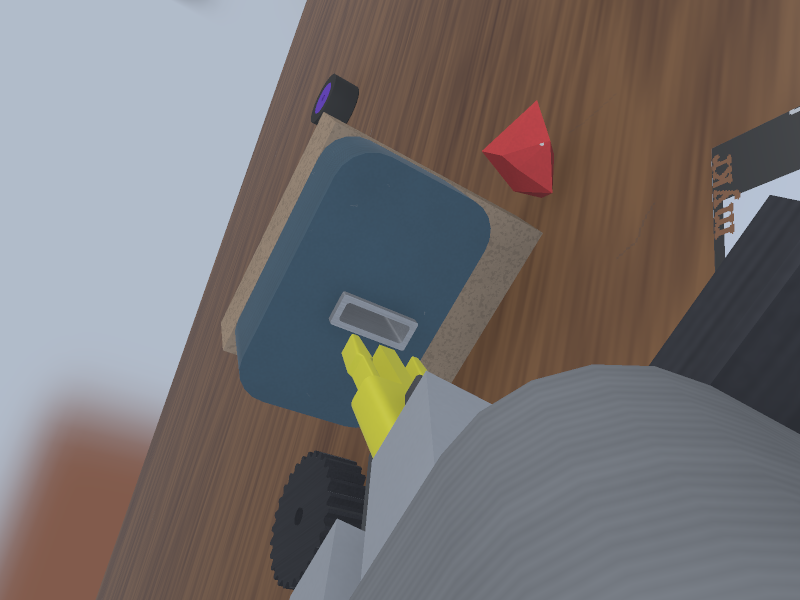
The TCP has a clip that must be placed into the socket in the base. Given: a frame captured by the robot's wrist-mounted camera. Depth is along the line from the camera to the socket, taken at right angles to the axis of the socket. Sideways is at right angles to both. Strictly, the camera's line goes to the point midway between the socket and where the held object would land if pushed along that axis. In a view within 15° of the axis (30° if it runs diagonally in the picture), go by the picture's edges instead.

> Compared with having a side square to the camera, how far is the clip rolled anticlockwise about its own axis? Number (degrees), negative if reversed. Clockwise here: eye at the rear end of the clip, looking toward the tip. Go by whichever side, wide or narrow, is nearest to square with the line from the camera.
35.9

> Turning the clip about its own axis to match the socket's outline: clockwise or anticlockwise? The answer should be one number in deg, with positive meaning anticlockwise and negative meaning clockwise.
0.0

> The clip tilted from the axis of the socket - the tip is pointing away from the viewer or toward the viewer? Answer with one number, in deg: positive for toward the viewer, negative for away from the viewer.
-0.7

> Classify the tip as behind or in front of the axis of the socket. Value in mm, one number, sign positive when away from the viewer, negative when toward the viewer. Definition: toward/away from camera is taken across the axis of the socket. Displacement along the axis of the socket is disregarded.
-10

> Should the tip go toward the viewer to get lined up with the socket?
no

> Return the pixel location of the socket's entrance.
(375, 323)

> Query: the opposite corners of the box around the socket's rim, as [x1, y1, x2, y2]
[338, 301, 410, 344]

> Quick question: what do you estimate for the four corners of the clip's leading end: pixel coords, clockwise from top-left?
(351, 333), (419, 358), (408, 377), (340, 353)

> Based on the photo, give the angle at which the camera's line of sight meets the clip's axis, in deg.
32.4

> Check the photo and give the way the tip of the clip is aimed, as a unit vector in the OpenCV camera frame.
[-0.29, -0.39, 0.87]

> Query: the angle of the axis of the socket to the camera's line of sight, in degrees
30.3

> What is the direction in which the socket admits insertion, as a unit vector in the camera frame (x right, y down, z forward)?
[-0.28, -0.41, 0.87]

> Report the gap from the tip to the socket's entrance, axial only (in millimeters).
31

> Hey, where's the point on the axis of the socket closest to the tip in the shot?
(407, 380)

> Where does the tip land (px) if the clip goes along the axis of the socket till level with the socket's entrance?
(352, 301)

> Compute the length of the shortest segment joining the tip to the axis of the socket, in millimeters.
10
